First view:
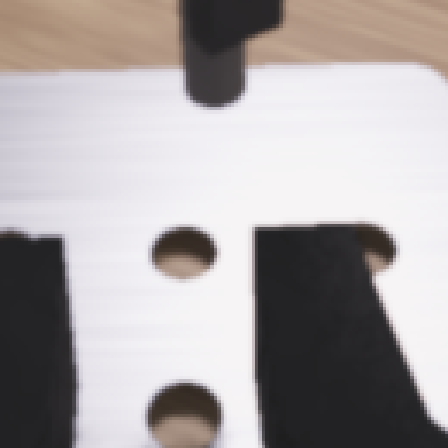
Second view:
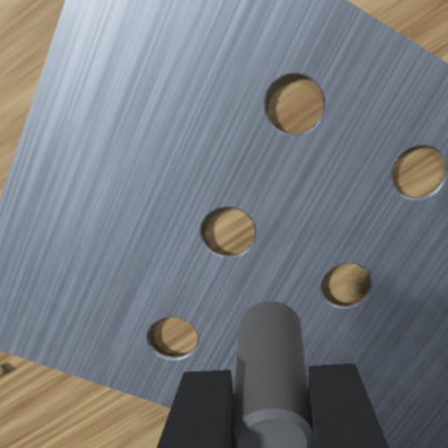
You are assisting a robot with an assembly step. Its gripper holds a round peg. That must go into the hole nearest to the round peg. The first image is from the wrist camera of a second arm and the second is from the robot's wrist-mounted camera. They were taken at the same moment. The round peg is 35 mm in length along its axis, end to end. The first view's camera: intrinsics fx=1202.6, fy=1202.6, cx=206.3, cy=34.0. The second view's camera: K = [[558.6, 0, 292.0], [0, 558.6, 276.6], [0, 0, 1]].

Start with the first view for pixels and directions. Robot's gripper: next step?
Tilt the round peg's back end 2.3° closer to the camera, pivoting on its leading end. Move the round peg 0.008 m left and 0.007 m farther from the camera. Then guide it straight in.
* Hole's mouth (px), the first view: (183, 252)
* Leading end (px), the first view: (215, 91)
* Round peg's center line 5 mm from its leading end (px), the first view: (214, 73)
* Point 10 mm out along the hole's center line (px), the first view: (182, 226)
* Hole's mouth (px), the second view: (228, 233)
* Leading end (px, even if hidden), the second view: (270, 325)
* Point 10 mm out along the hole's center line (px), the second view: (227, 246)
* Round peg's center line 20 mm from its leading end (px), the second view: (271, 384)
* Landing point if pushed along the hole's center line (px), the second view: (259, 219)
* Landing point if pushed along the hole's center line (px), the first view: (219, 273)
